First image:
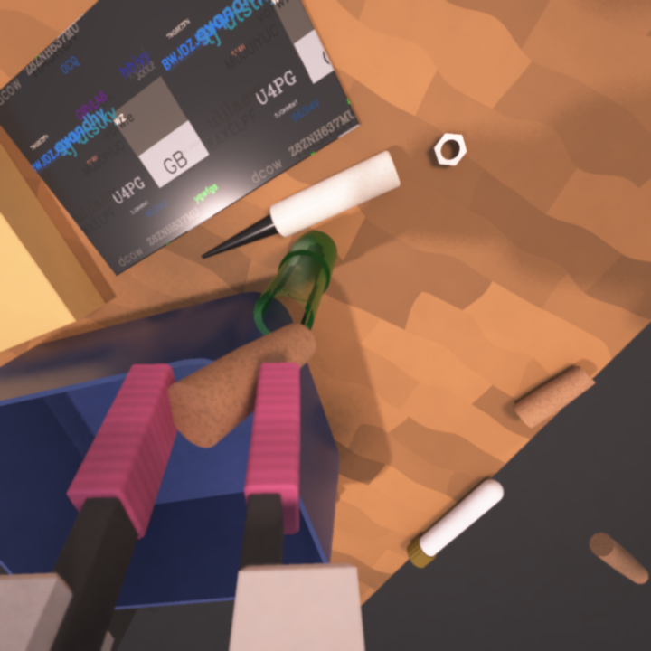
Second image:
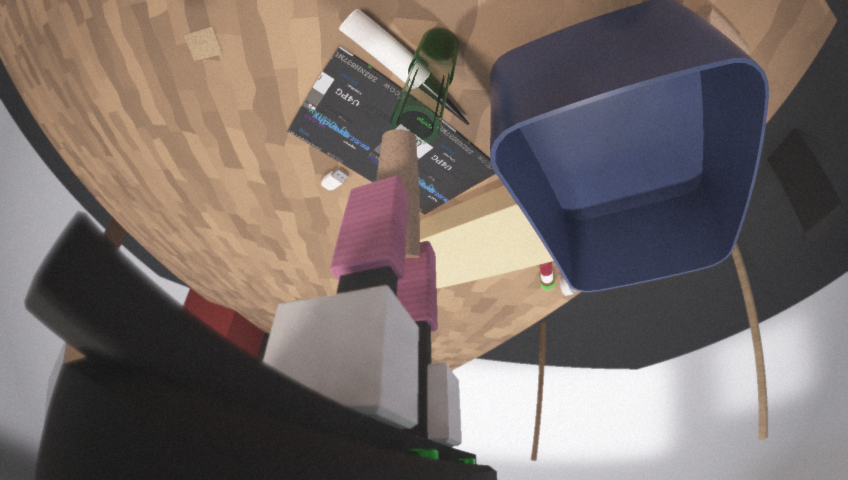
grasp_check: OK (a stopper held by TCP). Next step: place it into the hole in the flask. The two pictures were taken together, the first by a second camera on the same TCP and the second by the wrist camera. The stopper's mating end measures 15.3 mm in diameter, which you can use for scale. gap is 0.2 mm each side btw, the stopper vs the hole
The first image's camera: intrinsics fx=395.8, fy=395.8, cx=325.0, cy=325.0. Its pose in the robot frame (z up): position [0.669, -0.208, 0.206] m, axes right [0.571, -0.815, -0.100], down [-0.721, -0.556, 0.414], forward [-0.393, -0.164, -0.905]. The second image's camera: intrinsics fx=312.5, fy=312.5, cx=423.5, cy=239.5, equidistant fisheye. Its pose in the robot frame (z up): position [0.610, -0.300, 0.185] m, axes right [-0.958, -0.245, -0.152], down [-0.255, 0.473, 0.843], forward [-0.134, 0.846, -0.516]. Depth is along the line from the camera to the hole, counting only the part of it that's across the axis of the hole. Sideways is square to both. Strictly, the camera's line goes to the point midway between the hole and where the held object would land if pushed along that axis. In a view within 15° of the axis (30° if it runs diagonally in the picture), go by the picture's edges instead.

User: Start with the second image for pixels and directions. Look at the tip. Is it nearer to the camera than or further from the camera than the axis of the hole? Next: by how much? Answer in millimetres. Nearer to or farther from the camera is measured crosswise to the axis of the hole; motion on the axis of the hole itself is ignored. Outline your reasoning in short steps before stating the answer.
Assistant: The second image: tip at [399, 137], hole at [415, 125]
The first image: tip at [299, 341], hole at [283, 316]
Let g be the gap along the axis, d the offset away from the second image's camera, and s the offset to the right in the second image
s ≈ -4.5 mm
In the second image it looks 5.5 mm out along the axis: 0.63 g + 0.78 d + 0.02 s = 5.5
In the first image it looks 7.5 mm across the axis (right is positive): -0.99 d - 0.16 s = 7.5
Solving: g = 17.4 mm, d = -6.8 mm
Final answer: nearer, 6.8 mm
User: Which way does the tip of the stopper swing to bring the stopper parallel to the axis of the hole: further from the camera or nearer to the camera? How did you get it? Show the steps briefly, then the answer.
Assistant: Tip at [399, 137]
10 mm back along its center line: [398, 162]
If it were straight, that would be at [393, 155]
The difference has a component of 6.8 px further from the camera
At about 2.02 px/mm, that's 6.8 / 2.02 = 3.4 mm
Its tail end leans asin(3.4 / 10) = 20° that way, so its tip points nearer to the camera
Final answer: further
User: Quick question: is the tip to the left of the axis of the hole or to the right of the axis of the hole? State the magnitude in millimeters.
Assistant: left, 4.5 mm
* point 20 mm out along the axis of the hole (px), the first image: [270, 343]
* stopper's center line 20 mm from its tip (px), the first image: [257, 370]
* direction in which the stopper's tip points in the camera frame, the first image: [0.49, -0.35, 0.80]
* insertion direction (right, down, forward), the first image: [0.10, -0.41, 0.90]
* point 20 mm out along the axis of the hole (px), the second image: [405, 158]
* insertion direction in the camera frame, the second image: [0.15, -0.84, 0.52]
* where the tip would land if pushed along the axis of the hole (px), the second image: [408, 110]
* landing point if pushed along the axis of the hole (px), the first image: [307, 318]
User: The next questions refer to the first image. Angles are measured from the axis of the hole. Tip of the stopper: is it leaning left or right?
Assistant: Right.
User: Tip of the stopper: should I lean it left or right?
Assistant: Left.
